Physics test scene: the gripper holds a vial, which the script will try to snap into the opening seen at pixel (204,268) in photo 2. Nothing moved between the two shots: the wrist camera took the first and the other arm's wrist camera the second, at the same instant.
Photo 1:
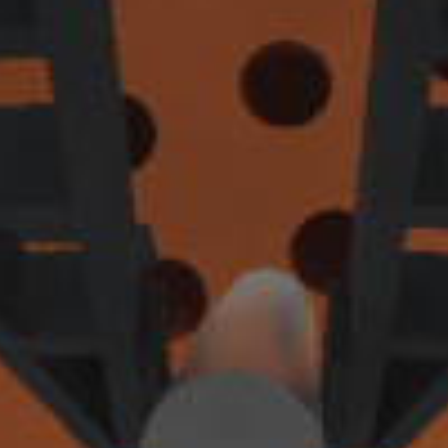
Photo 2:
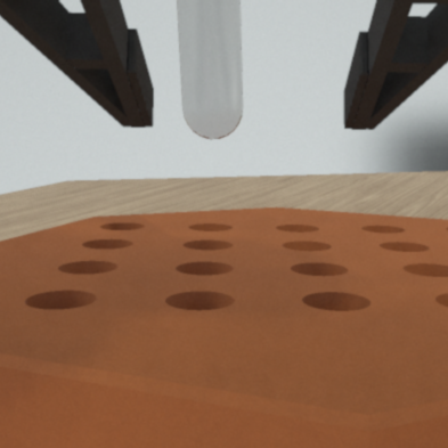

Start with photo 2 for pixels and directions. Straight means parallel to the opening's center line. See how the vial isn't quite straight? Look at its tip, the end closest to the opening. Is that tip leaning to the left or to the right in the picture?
Right
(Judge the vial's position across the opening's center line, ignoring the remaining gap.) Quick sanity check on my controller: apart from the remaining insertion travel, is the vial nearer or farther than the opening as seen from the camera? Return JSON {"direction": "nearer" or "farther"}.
{"direction": "nearer"}
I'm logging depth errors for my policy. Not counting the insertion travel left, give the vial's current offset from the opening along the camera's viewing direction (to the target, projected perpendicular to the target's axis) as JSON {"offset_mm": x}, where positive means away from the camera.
{"offset_mm": -10.4}
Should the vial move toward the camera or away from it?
away
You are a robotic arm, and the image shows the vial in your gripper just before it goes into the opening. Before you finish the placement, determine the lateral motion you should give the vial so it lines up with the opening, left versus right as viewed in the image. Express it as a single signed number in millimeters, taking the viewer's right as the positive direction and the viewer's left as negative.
-2.1 mm
